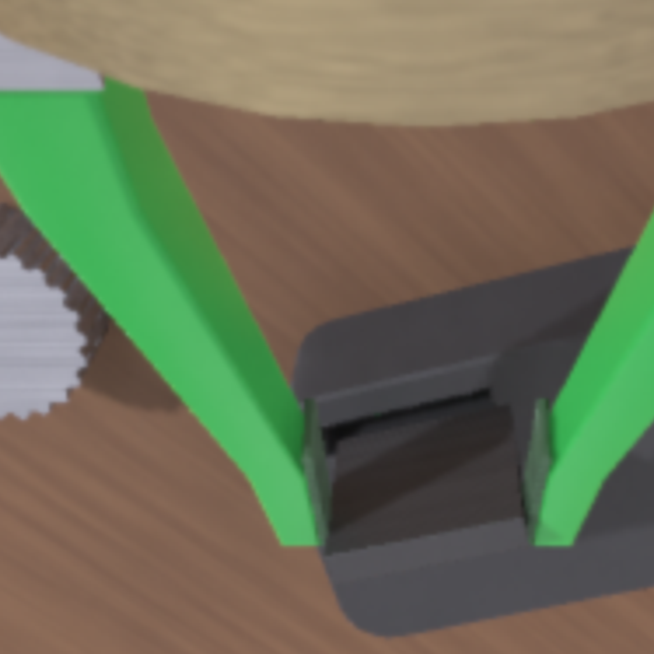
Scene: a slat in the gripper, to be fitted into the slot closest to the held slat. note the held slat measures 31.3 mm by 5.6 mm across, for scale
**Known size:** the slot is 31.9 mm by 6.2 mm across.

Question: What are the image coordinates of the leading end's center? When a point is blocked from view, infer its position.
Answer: [426, 435]
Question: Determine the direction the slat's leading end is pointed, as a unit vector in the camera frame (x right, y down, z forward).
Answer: [0.00, -0.62, 0.78]
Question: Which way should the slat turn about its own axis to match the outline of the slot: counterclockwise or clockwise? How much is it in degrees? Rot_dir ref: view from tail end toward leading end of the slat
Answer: 0.3° counterclockwise
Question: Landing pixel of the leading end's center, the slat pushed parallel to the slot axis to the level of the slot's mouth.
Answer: [426, 427]
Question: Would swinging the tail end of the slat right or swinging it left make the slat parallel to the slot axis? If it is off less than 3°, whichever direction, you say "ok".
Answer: ok
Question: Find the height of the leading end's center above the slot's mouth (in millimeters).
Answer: 2.7
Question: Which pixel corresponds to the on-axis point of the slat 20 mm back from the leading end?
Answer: [426, 496]
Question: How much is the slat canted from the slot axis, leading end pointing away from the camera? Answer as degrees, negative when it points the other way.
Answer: -0.9
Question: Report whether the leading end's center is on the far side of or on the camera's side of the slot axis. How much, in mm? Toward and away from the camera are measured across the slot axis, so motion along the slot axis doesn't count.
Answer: 0.3 mm to the far side
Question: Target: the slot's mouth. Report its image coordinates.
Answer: [406, 425]
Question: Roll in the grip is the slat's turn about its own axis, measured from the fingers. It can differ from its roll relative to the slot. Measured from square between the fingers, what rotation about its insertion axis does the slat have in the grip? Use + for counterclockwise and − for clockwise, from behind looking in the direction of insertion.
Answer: 14.0°
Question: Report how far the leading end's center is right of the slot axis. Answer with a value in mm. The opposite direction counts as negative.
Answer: 3.8
